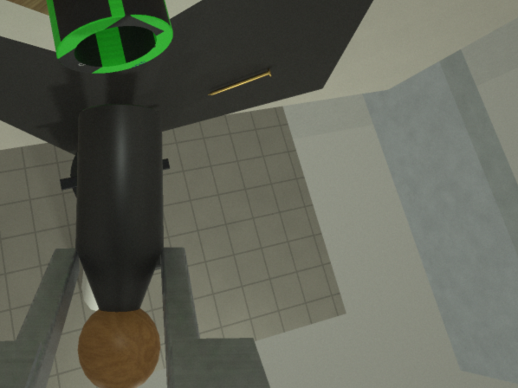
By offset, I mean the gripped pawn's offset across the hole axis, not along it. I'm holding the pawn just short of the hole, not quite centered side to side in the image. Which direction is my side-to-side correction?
Rightward.
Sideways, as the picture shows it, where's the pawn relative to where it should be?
Too far left
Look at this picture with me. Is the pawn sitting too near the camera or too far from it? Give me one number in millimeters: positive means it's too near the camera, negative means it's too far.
+4.4 mm
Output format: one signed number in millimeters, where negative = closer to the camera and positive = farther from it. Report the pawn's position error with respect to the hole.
-4.4
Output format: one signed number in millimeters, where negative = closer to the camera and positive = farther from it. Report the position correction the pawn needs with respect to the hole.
4.4
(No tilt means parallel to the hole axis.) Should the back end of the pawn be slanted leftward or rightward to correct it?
It should be slanted rightward.
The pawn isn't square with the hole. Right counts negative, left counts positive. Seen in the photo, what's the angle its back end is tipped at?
12.1°
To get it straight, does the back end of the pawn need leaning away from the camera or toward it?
Toward the camera
